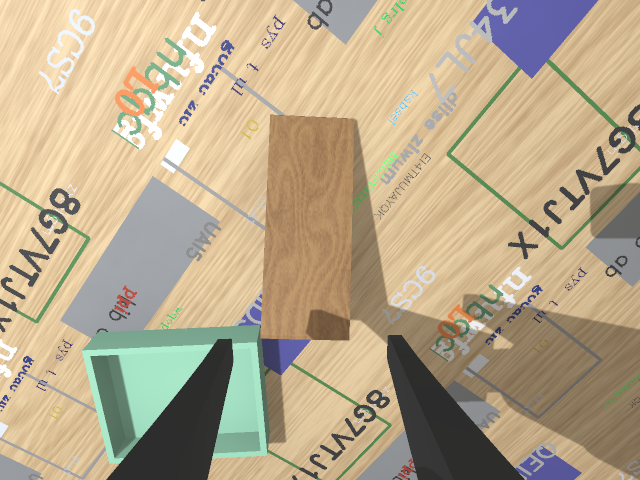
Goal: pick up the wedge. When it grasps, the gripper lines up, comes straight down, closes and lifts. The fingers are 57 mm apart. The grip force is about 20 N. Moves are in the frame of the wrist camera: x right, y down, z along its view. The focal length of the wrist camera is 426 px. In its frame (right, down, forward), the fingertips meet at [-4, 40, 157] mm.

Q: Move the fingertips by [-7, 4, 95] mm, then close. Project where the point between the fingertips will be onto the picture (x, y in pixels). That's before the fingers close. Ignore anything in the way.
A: [301, 313]

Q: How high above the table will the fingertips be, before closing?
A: 10 mm

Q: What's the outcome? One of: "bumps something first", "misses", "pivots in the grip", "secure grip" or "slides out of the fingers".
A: secure grip

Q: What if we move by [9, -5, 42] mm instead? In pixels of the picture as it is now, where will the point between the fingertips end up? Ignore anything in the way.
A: [332, 313]

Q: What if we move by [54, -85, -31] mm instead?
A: [489, 87]
